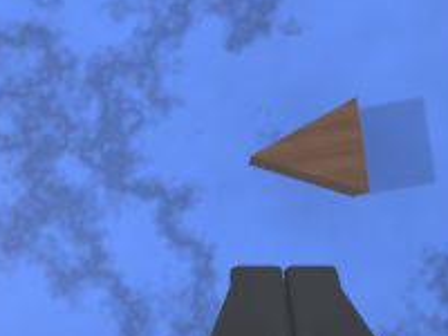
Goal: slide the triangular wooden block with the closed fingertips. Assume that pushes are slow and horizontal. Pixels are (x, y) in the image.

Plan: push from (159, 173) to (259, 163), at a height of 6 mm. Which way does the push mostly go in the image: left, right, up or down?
right

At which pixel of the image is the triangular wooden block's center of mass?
(319, 153)

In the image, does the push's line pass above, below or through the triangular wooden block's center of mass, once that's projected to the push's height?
Through it

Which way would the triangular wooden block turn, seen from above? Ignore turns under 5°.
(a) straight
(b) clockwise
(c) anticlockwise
a
